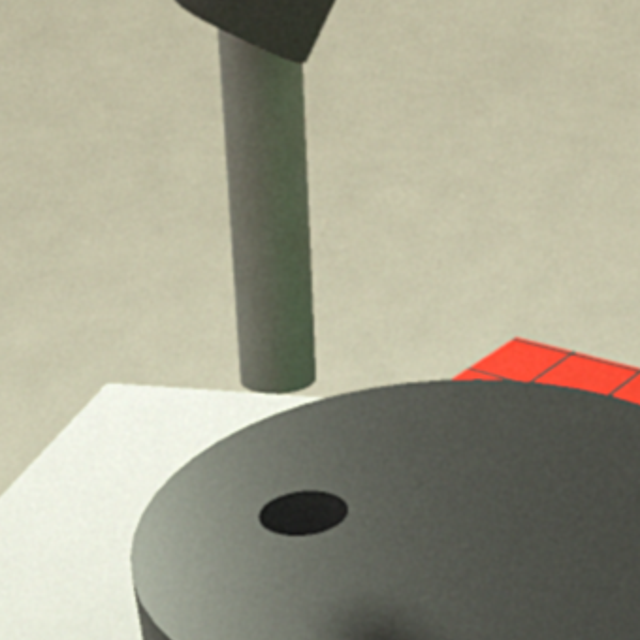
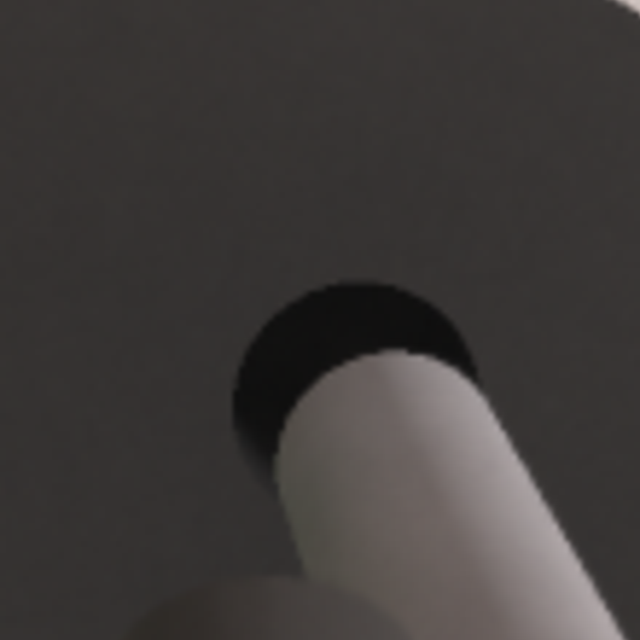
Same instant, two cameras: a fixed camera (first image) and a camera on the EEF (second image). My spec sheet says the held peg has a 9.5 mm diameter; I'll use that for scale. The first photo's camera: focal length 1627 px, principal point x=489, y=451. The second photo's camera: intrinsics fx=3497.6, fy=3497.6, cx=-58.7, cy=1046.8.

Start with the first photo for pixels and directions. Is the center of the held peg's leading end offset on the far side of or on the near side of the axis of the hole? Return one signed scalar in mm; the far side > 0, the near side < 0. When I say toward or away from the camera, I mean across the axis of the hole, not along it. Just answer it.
-0.1
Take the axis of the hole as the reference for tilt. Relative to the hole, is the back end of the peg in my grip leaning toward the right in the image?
Yes
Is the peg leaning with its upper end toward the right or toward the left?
Its upper end is leaning toward the right.
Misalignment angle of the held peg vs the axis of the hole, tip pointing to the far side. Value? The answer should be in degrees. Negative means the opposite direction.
-3
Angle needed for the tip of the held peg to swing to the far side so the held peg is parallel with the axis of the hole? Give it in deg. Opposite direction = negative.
3
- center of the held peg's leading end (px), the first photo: x=278, y=379
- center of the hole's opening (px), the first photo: x=303, y=512
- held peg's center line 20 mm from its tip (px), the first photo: x=270, y=224
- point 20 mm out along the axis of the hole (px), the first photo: x=289, y=374
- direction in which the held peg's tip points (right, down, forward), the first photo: [-0.01, 0.90, 0.43]
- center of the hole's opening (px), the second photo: x=356, y=406
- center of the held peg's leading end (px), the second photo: x=388, y=463
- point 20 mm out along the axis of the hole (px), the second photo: x=387, y=498
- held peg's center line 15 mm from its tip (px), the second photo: x=434, y=565
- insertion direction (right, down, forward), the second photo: [0.04, -0.36, 0.93]
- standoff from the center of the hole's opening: 19.6 mm
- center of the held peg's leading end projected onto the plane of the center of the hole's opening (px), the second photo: x=357, y=377
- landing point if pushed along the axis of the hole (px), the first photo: x=293, y=514
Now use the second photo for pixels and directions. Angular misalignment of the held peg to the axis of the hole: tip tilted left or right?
left
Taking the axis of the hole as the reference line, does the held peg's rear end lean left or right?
right
